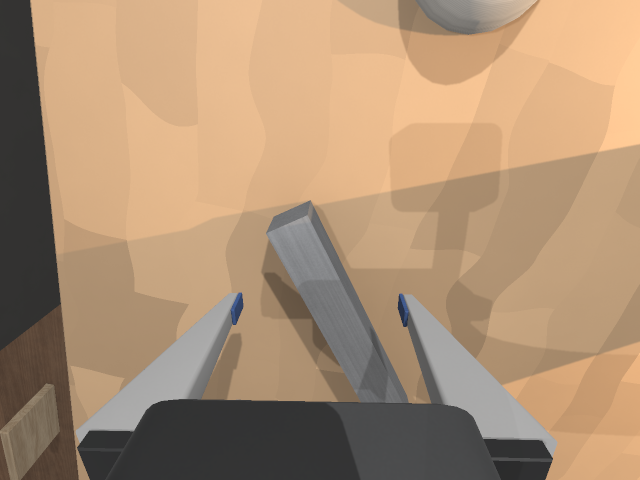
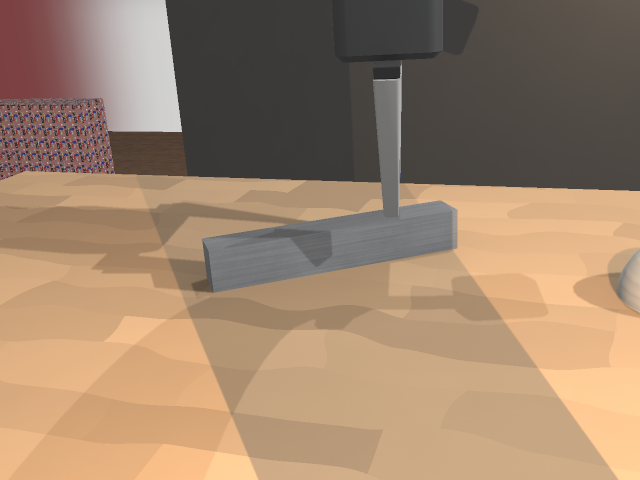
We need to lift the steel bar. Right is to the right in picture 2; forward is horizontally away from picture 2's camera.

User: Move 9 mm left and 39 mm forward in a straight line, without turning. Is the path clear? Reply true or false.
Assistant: true
